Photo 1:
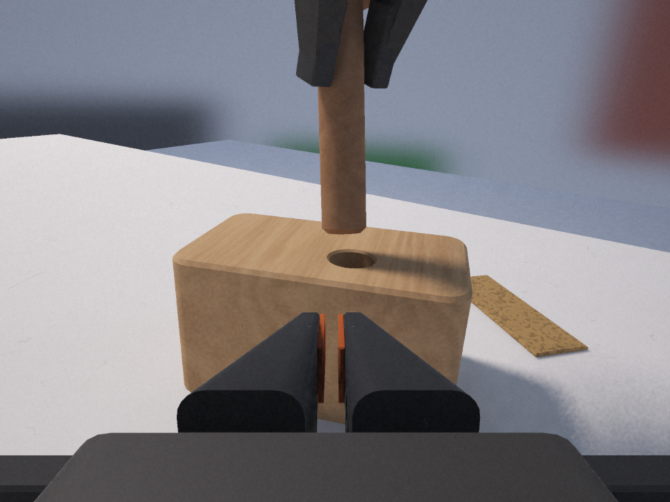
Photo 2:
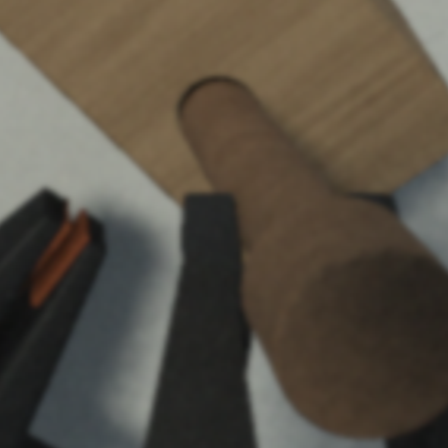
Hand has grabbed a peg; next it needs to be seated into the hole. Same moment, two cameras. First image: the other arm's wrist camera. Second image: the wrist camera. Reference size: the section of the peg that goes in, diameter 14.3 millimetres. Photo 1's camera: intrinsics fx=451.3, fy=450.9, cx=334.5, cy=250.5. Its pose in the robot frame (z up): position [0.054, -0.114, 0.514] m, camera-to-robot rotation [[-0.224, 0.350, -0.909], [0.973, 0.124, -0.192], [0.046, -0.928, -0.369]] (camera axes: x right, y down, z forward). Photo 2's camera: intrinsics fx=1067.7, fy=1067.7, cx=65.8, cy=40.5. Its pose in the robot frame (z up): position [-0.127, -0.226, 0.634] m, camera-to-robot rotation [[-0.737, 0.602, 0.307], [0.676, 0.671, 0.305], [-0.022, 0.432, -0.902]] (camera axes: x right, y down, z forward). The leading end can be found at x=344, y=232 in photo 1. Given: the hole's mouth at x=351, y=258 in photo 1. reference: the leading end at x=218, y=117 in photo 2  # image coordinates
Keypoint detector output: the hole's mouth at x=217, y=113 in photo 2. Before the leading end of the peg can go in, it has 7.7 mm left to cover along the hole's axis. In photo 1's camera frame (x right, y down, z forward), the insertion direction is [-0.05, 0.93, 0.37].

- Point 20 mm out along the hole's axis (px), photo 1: x=355, y=197
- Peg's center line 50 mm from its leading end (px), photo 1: x=340, y=69
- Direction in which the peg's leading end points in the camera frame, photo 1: [0.02, 0.99, 0.14]
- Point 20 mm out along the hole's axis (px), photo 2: x=230, y=171
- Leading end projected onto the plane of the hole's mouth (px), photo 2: x=213, y=96
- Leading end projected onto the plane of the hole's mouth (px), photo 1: x=342, y=255
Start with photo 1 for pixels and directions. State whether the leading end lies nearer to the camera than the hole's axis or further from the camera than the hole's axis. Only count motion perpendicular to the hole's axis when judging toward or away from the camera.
Further
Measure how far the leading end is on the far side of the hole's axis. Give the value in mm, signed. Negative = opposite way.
2.3
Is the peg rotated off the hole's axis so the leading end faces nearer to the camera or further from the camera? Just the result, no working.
Nearer
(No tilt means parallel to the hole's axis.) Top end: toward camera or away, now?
away
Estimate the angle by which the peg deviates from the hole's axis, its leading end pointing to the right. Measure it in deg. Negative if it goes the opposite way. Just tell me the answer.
5
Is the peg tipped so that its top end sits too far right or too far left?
left
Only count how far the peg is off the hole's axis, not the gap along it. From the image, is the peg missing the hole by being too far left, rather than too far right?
Yes
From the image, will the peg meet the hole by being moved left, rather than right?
No
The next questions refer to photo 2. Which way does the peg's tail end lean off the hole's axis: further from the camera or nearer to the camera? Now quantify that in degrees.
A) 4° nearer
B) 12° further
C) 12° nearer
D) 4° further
C
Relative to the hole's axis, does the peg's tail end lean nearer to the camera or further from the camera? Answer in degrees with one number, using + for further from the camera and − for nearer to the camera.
-12
